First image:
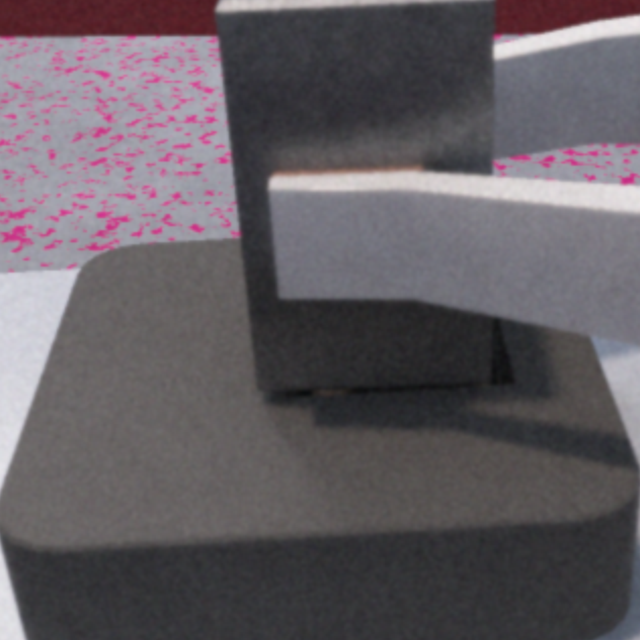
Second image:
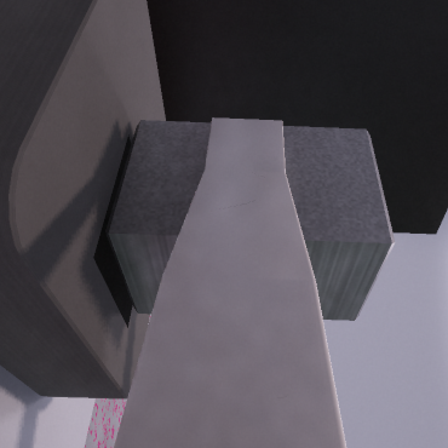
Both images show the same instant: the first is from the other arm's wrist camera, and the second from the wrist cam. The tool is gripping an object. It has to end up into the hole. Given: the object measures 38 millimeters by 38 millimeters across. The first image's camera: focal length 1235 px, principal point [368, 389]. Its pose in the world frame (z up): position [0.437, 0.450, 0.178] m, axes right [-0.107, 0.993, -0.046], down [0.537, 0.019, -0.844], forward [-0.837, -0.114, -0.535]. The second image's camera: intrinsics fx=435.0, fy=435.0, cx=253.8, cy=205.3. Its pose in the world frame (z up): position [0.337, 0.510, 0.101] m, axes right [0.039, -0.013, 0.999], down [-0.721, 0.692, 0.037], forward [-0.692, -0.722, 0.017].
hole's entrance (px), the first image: [394, 333]
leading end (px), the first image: [373, 333]
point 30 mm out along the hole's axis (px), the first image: [387, 176]
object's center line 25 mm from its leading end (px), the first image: [367, 202]
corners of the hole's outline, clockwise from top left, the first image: [288, 290], [488, 278], [516, 384], [284, 398]
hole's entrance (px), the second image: [128, 234]
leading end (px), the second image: [135, 218]
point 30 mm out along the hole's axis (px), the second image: [237, 237]
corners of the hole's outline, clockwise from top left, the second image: [128, 134], [150, 218], [127, 328], [93, 257]
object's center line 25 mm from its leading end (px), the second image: [225, 221]
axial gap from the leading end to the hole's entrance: 1.6 mm
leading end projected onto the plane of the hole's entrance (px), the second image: [129, 218]
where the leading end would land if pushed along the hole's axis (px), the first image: [374, 341]
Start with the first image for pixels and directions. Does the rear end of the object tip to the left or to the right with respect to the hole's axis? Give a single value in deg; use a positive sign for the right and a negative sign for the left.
0.0
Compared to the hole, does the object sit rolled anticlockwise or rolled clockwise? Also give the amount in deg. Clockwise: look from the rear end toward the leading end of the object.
2.1° clockwise
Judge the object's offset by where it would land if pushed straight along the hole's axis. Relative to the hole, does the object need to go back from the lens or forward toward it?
Back from the lens, 2.5 mm.
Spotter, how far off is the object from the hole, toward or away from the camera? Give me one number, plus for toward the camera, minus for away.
+2.5 mm
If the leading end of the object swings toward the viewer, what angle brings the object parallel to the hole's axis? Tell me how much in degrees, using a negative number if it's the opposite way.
0.0
